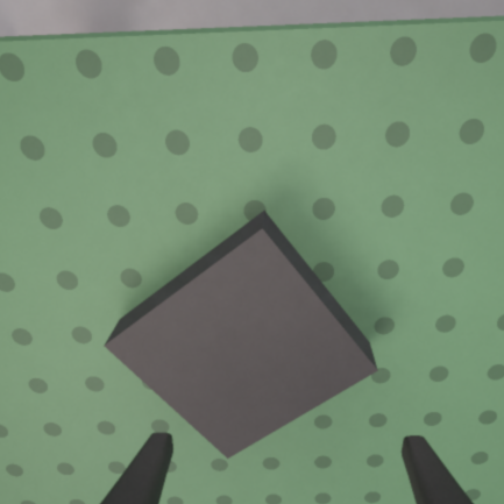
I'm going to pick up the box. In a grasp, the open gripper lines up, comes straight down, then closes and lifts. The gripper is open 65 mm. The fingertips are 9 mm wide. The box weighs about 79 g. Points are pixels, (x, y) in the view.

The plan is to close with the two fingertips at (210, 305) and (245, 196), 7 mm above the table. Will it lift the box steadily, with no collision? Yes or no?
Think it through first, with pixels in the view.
Way in: a finger hits the box at (197, 325).
Answer: No
